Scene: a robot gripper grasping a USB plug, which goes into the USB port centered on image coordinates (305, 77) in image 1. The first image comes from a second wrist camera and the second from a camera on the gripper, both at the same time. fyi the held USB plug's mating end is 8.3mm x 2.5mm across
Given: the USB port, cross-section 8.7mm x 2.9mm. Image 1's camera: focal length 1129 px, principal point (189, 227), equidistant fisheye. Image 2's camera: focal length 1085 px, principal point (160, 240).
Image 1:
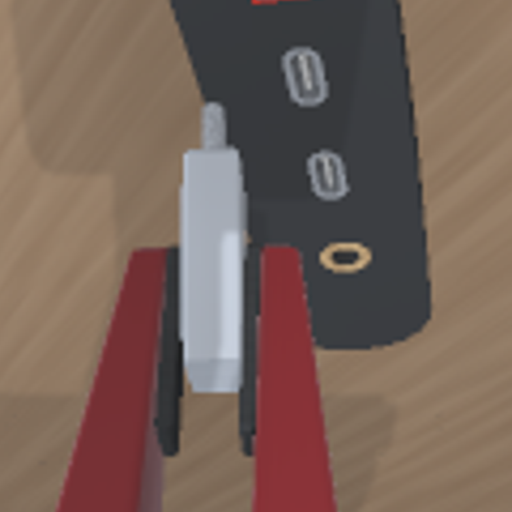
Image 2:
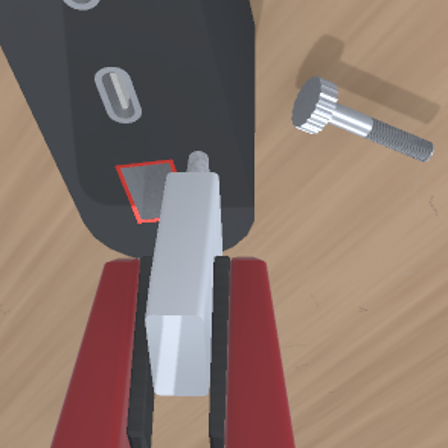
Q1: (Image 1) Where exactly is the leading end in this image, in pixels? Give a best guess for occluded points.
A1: (214, 119)
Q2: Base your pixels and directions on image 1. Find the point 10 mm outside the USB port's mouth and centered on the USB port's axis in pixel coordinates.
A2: (306, 137)
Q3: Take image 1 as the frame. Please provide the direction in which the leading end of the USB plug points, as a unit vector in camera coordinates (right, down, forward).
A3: [0.00, -0.91, 0.41]
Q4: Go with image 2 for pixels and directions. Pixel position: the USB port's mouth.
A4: (118, 95)
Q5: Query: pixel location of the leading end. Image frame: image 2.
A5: (199, 176)
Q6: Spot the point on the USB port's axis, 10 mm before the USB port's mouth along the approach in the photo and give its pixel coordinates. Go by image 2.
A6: (112, 152)
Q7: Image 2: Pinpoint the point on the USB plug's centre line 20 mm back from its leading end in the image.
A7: (186, 284)
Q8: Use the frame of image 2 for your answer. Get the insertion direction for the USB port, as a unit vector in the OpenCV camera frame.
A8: [0.06, -0.80, 0.60]
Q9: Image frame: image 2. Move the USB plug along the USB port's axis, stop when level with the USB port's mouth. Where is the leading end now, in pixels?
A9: (202, 115)
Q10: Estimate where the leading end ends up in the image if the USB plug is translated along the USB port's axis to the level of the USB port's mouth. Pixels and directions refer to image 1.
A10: (217, 56)
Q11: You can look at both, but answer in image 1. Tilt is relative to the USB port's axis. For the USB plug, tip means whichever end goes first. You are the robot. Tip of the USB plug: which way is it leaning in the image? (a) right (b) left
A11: b
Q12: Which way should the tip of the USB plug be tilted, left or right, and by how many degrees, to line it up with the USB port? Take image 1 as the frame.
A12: Right, 2 degrees
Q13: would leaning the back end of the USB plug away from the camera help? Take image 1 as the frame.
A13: no
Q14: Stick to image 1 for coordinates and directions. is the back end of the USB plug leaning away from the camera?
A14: yes
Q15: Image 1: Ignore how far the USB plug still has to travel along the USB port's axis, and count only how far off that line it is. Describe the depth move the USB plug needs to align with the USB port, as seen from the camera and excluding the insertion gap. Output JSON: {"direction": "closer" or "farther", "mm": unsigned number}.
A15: {"direction": "farther", "mm": 3.6}
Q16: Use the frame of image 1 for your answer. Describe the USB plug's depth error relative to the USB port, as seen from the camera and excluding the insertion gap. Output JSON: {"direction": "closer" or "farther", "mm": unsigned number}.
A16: {"direction": "closer", "mm": 3.6}
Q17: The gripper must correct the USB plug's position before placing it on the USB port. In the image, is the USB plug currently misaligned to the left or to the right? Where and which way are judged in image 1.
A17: To the left
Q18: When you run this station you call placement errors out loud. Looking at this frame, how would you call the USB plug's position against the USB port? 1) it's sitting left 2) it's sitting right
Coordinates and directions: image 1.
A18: 1
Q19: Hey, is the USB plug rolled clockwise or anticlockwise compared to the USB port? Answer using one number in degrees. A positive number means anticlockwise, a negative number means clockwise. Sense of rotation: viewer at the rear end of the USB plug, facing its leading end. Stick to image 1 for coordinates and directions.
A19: -8
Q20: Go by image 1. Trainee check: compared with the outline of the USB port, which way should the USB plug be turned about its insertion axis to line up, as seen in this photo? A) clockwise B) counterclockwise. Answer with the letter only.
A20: B
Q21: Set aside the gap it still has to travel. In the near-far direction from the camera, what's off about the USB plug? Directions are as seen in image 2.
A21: It's too far from the camera.
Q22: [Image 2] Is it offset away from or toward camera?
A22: Away
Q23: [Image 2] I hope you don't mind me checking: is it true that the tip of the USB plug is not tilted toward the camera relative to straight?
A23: Yes
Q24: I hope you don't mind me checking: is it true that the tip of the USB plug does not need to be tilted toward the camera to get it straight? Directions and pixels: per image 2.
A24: No
